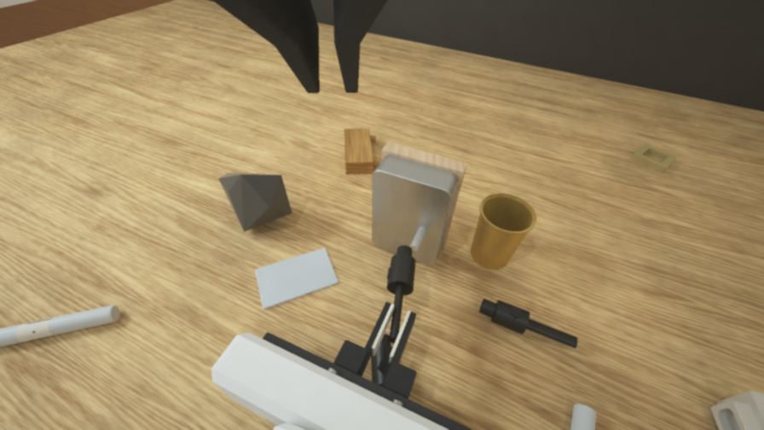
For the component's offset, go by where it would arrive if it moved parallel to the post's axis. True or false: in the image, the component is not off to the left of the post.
False
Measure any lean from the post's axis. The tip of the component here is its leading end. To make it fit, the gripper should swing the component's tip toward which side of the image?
Right
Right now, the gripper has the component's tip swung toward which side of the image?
Left
